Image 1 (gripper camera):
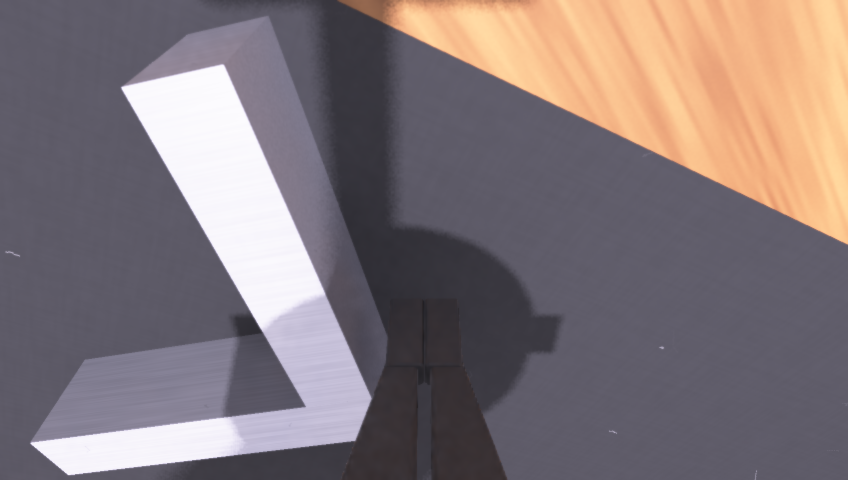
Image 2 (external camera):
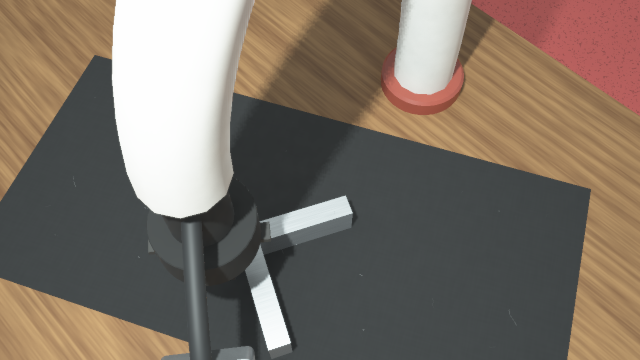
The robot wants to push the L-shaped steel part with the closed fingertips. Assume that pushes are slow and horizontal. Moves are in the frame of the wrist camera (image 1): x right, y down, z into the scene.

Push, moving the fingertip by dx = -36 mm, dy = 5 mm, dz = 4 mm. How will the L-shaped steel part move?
It slides along with almost no turn.

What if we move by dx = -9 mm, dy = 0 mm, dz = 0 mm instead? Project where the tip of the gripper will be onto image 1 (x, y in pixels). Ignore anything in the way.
(391, 309)
